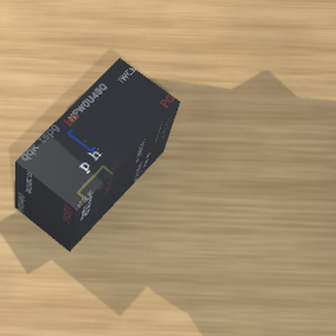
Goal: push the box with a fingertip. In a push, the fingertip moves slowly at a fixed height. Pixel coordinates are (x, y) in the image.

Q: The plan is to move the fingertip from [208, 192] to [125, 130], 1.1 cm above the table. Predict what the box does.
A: It slides, and turns counterclockwise by about 45° (seen from above).
